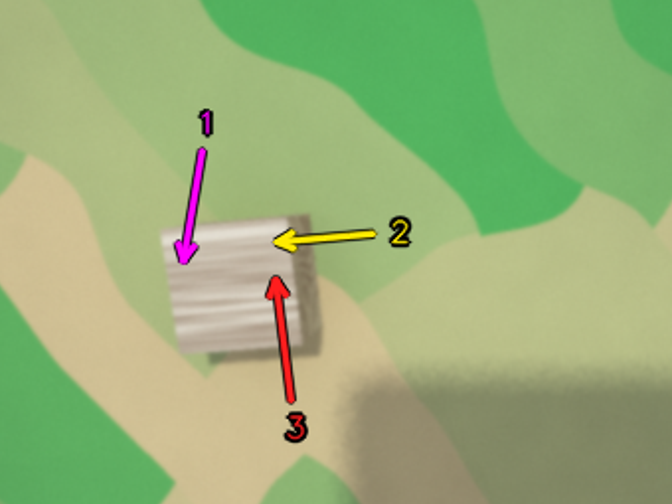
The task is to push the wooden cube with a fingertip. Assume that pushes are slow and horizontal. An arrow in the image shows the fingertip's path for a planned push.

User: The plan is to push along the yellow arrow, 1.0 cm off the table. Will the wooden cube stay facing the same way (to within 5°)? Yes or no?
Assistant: No

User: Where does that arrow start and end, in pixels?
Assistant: From [372, 233] to [277, 242]
